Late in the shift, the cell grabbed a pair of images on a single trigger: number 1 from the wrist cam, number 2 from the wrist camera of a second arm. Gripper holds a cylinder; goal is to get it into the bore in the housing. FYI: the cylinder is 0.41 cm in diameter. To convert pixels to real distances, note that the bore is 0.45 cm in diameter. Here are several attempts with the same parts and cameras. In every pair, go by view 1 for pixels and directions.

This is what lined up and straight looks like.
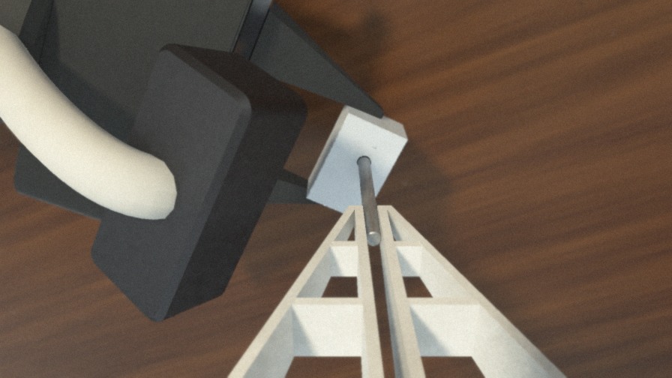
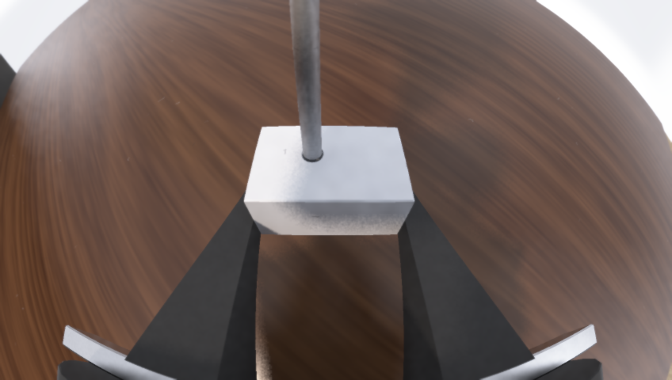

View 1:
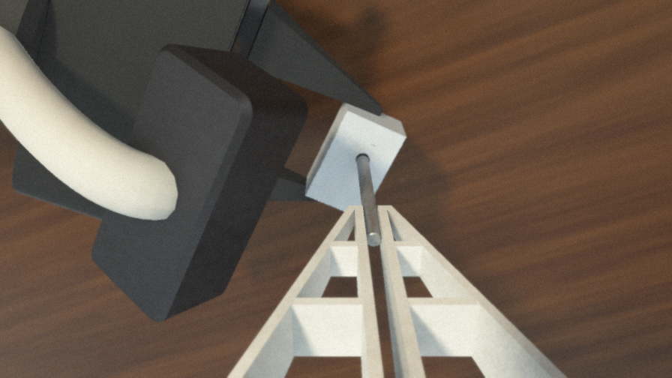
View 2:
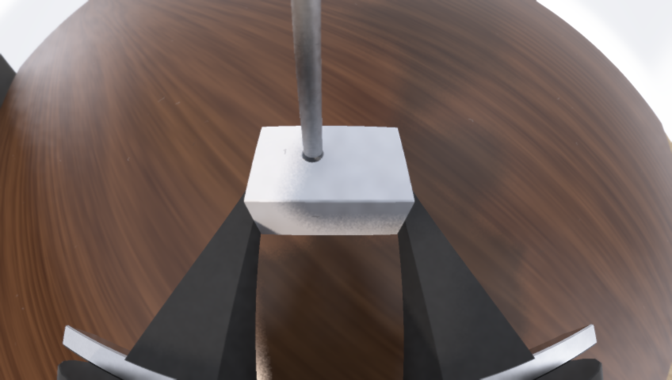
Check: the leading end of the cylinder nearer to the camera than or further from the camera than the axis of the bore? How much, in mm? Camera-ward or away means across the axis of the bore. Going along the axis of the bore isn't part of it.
0 mm

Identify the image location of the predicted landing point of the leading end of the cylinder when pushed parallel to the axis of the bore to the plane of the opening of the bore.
[362, 160]

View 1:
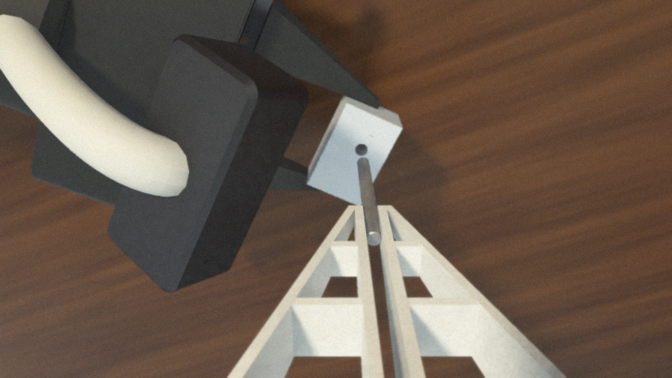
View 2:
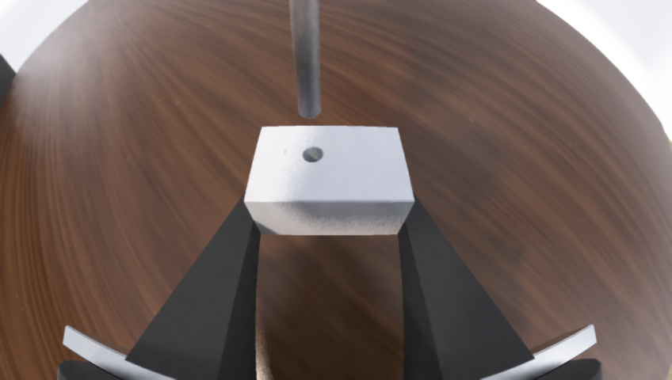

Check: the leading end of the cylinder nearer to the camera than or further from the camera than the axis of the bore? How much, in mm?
0 mm

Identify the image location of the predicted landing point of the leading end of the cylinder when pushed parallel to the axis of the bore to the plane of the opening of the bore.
[361, 149]
